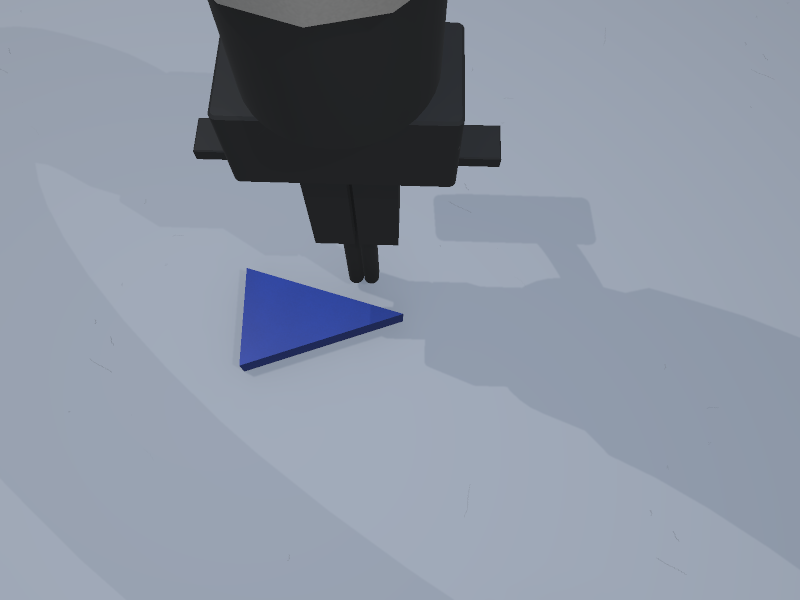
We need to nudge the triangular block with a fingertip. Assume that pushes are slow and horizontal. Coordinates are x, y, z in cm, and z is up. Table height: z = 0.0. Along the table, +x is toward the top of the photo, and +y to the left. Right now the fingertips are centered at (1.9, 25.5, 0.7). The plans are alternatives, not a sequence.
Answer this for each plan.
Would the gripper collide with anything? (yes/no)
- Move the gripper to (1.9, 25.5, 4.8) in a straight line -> no
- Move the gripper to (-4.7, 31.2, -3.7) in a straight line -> yes
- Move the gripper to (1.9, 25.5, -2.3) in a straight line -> yes
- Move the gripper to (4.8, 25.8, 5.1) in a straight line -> no
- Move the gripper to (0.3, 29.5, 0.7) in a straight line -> yes
